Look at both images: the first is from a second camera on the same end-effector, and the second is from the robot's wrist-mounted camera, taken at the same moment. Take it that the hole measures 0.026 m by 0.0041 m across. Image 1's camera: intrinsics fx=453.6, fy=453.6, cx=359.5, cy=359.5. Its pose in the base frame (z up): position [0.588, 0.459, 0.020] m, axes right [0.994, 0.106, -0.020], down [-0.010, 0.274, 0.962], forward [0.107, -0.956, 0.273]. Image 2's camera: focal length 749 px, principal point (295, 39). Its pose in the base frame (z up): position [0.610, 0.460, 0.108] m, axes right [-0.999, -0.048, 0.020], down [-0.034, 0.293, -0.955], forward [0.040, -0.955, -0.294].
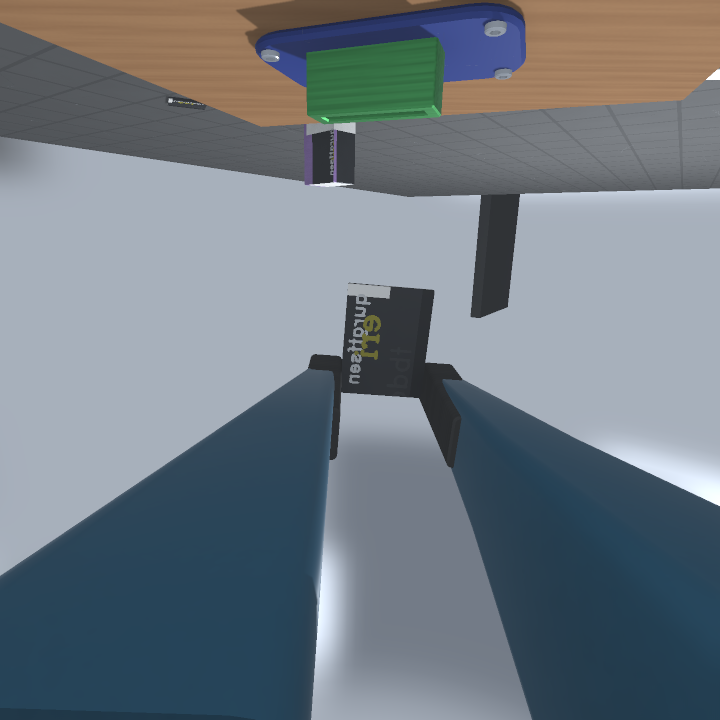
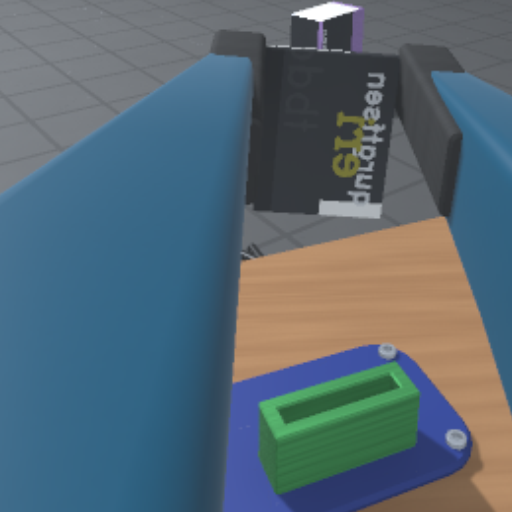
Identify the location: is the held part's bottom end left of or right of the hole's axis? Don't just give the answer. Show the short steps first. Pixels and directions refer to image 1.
Leading end at (391, 286), hole at (373, 116)
Gap along the axis ≈ 42.3 mm
Pushed straight in, it lands at (397, 117)
Its miss has a component of 24.5 px right
Scale that way ≈ 3.99 px/mm
Offset = 24.5 / 3.99 = 6.1 mm
So: Right
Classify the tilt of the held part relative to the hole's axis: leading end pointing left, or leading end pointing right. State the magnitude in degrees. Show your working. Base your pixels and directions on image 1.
Leading end at (391, 286)
30 mm back along its center line: (380, 388)
If it were straight, that would be at (387, 388)
The difference has a component of 6.8 px left
At about 3.39 px/mm, that's 6.8 / 3.39 = 2.0 mm
Its rear end leans asin(2.0 / 30) = 4° that way, so its leading end points right
So: Right, 4°
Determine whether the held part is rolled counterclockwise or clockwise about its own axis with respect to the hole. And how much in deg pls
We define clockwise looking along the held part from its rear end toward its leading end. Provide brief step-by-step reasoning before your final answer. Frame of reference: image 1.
Across its leading end, its midline runs from (348, 282) to (434, 290)
Matched to the hole, that would run from (351, 281) to (434, 292)
So it's rolled about 22° clockwise
So: Clockwise, 22°
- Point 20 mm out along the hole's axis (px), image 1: (371, 201)
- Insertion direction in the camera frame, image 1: [0.02, -0.96, -0.27]
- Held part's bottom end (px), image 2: (316, 212)
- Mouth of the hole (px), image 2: (340, 396)
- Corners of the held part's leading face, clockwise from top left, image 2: (252, 205), (378, 213), (379, 219), (252, 211)
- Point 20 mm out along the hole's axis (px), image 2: (344, 314)
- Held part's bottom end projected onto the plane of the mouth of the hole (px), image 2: (310, 395)
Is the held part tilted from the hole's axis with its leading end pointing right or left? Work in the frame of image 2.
Left
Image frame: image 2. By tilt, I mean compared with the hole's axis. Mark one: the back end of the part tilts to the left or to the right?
right
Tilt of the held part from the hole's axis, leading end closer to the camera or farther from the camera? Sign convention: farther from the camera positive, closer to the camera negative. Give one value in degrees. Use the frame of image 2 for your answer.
-1
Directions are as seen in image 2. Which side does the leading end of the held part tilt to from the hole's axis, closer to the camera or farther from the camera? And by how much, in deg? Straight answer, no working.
Closer, 1°
